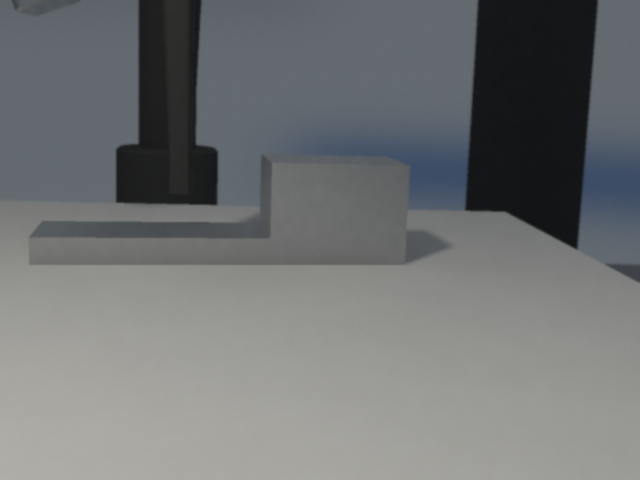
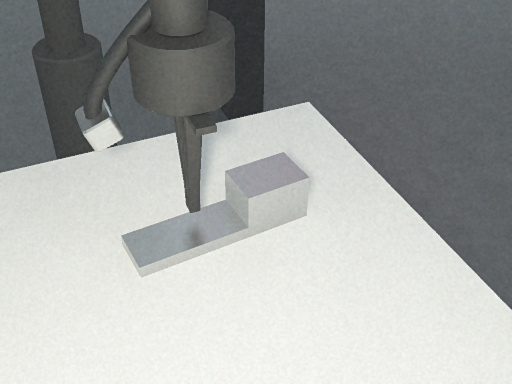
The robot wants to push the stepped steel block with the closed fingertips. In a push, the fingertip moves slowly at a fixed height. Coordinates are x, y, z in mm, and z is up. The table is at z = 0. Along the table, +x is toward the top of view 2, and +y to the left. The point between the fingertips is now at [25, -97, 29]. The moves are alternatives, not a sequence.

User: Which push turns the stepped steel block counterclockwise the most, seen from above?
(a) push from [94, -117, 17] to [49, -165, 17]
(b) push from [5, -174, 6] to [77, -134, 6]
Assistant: (b)
